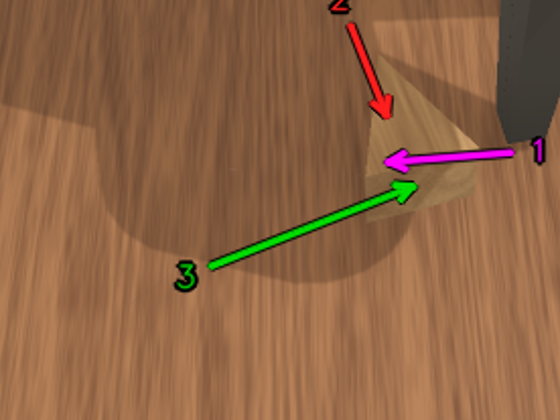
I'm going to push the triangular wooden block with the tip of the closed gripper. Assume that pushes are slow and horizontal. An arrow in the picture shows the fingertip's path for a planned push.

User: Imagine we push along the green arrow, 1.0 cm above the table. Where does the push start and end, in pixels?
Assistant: From [211, 266] to [412, 186]

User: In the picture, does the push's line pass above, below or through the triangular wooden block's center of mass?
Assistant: Below it

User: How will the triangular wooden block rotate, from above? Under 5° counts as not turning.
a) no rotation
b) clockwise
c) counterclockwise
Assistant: c
